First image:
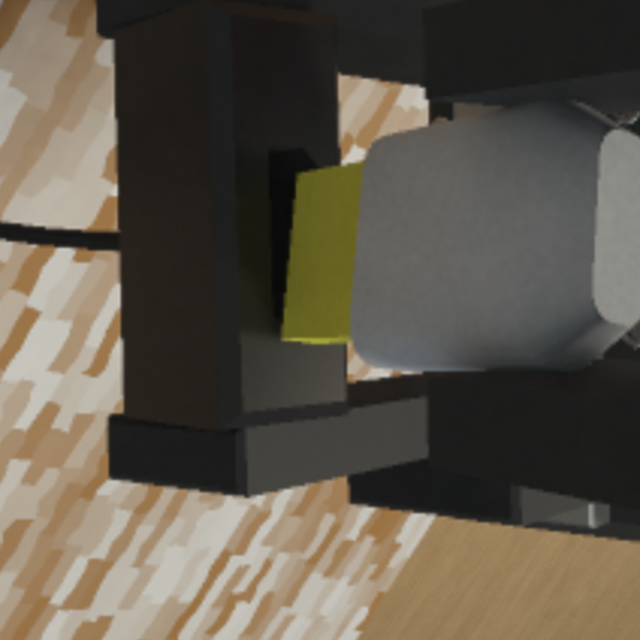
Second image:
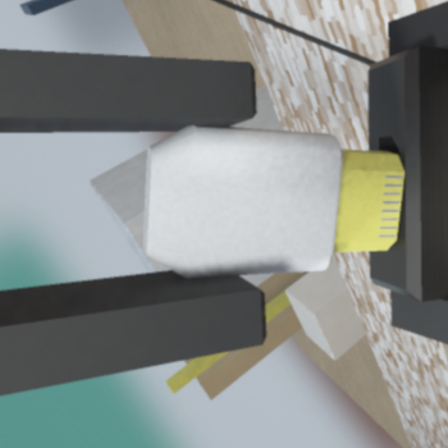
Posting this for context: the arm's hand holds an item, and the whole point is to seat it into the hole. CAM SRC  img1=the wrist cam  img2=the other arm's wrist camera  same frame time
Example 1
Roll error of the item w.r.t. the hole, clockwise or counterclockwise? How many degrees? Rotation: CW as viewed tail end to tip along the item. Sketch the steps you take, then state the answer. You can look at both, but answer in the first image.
Across its tip, its midline runs from [306, 342] to [321, 180]
Matched to the hole, that would run from [318, 343] to [310, 179]
So it's rolled about 10° clockwise
=> 10 degrees clockwise
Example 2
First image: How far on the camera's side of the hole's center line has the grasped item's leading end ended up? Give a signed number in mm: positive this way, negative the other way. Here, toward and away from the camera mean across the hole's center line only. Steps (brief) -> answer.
The first image: tip at [314, 260], hole at [299, 232]
The second image: tip at [391, 202], hole at [389, 185]
Let g be the gap along the axis, d the offset away from the first image's camera, and s the offset downward in the first image
s ≈ 3.2 mm
In the first image it looks 1.4 mm out along the axis: 0.59 g + 0.81 d - 0.02 s = 1.4
In the second image it looks -0.3 mm out along the axis: 0.86 g - 0.51 d - 0.01 s = -0.3
Solving: g = 0.5 mm, d = 1.4 mm
=> -1.4
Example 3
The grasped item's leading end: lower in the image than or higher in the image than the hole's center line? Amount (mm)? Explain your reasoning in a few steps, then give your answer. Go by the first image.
Tip at [314, 260], hole at [299, 232]
Gap along the axis ≈ 0.5 mm
Pushed straight in, it lands at [311, 261]
Its miss has a component of 29.4 px down in the image
Scale that way ≈ 9.2 px/mm
Offset = 29.4 / 9.2 = 3.2 mm
=> 3.2 mm lower
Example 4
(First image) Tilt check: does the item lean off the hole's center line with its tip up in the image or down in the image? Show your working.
Tip at [314, 260]
30 mm back along its center line: [514, 239]
If it were straight, that would be at [514, 251]
The difference has a component of 12.6 px up in the image
At about 11.15 px/mm, that's 12.6 / 11.15 = 1.1 mm
Its tail end leans asin(1.1 / 30) = 2° that way, so its tip points down in the image
=> Down
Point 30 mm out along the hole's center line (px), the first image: [497, 216]
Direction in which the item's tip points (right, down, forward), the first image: [-0.62, 0.08, 0.78]
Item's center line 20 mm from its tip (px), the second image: [289, 201]
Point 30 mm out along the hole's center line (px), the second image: [230, 188]
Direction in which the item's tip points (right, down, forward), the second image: [0.90, 0.03, 0.44]
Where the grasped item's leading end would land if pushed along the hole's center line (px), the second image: [393, 202]
